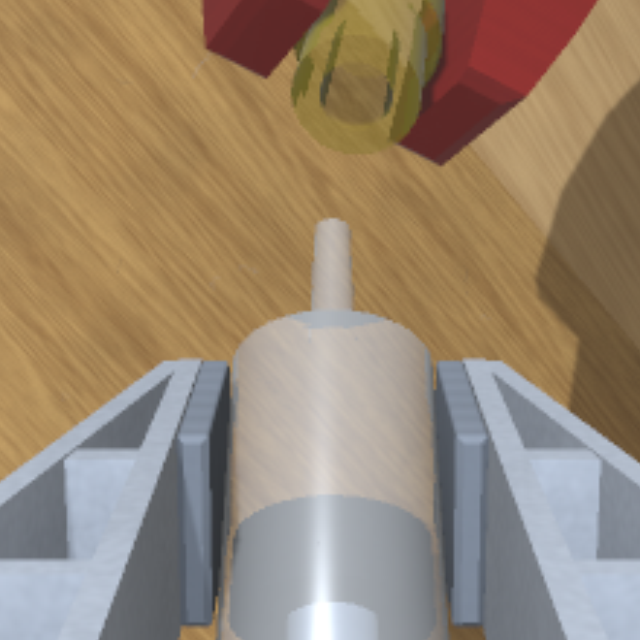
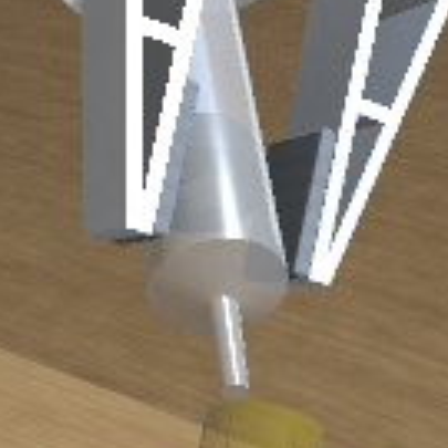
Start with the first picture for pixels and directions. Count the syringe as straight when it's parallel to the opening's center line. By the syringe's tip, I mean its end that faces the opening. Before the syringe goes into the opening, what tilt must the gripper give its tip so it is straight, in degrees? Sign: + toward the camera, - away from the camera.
-19°
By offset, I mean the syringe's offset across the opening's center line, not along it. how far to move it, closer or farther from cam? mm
closer, 10.1 mm
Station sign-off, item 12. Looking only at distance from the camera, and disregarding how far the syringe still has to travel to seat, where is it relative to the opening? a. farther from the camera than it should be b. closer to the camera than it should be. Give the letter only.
a
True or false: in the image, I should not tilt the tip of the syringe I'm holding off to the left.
True
